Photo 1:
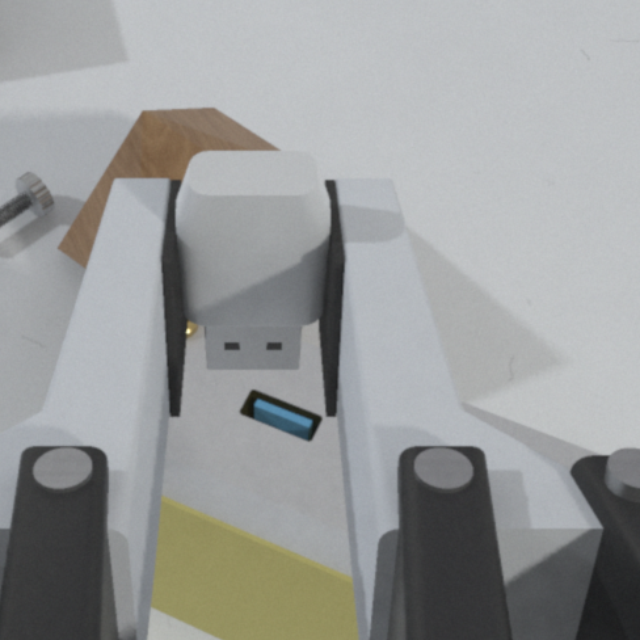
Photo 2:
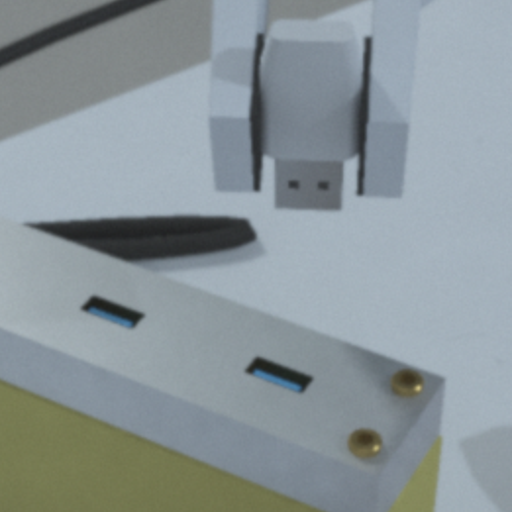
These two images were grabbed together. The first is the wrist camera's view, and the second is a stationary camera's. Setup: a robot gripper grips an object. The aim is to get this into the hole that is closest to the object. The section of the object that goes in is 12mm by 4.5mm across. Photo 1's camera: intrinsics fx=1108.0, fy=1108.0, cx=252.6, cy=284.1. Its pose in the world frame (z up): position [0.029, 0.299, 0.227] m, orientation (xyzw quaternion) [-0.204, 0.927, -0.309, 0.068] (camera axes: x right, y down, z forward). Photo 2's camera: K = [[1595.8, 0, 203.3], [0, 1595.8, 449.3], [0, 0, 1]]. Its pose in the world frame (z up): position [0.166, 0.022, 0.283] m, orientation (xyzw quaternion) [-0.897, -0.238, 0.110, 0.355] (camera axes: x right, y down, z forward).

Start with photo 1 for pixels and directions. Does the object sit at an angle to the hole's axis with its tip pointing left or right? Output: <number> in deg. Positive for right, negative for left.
0
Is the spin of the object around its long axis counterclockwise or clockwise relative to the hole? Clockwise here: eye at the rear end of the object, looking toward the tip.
Counterclockwise
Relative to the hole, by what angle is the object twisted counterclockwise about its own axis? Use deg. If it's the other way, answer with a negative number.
25
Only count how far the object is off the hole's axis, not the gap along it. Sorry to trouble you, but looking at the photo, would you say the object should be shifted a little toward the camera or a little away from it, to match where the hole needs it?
away
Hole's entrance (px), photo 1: x=280, y=415
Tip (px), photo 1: x=253, y=356
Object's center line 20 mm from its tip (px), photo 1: x=253, y=261
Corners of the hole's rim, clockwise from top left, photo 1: x=251, y=388, x=323, y=416, x=311, y=442, x=238, y=413
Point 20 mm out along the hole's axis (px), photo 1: x=283, y=345
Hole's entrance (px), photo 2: x=279, y=374
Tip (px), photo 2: x=308, y=203
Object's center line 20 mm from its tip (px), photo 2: x=310, y=108
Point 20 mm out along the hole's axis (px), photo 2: x=279, y=294
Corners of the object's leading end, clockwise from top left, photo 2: x=275, y=194, x=342, y=196, x=341, y=212, x=274, y=209
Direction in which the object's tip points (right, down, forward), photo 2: [0.03, 0.69, 0.72]
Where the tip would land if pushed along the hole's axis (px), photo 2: x=305, y=339
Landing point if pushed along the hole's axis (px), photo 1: x=253, y=473
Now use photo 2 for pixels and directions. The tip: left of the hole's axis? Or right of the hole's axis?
Right
